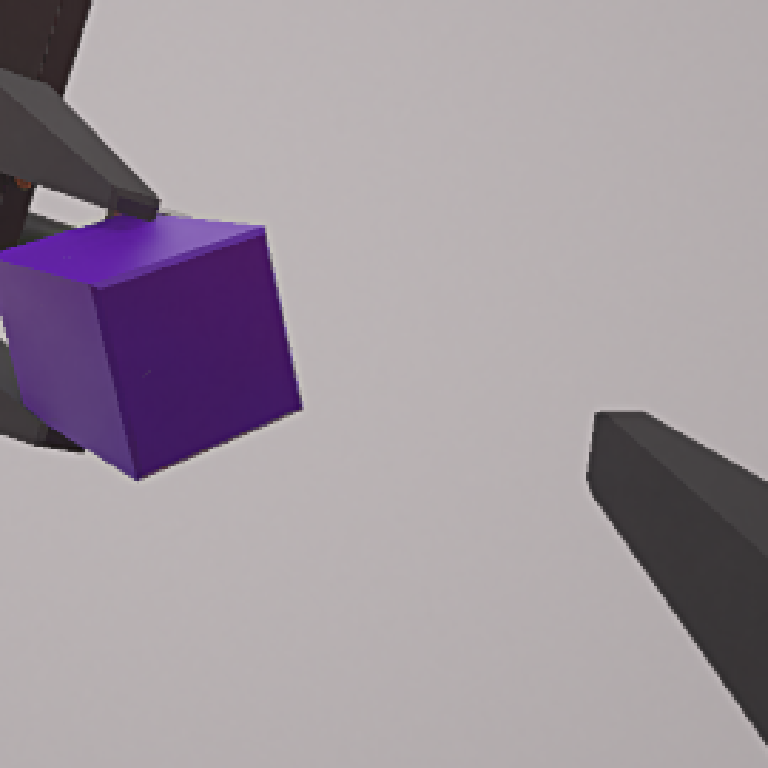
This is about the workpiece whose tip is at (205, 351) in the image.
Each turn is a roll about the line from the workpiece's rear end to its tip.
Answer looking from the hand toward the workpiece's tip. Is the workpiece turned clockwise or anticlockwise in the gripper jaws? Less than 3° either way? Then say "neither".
clockwise
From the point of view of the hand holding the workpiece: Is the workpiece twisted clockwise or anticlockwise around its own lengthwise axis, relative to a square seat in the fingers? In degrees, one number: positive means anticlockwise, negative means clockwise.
-30.5
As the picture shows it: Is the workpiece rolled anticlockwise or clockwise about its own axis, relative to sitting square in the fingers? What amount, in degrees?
anticlockwise, 30.5°
